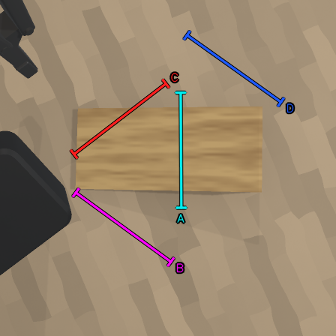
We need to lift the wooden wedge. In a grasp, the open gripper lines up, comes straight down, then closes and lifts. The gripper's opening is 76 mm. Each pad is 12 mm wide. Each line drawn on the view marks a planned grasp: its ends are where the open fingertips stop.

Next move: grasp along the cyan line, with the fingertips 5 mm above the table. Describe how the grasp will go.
It's held firmly, and lifts cleanly.
